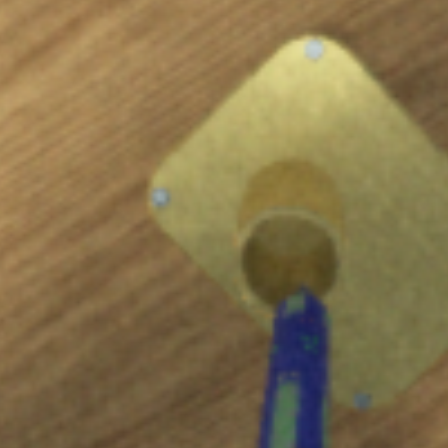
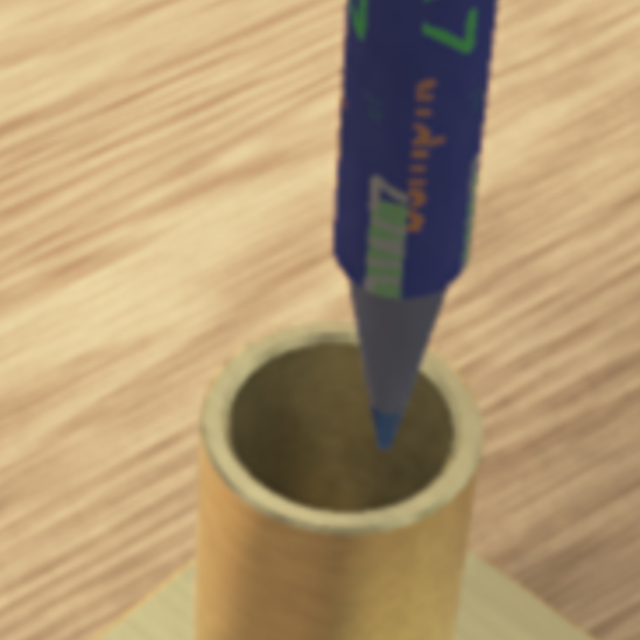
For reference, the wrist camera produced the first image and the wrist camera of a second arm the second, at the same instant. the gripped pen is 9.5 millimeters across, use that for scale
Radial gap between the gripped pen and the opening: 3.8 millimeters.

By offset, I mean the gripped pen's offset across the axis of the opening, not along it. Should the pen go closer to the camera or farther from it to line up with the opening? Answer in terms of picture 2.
Farther
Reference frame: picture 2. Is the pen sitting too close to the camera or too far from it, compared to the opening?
Too close
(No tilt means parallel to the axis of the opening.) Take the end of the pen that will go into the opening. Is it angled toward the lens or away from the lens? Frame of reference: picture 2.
Away from the lens
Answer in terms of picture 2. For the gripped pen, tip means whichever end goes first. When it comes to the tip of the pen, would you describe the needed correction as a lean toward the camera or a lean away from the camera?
Toward
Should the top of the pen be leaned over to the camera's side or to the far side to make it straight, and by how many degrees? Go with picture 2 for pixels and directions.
To the far side, 2 degrees.
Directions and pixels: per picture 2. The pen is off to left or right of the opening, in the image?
Right
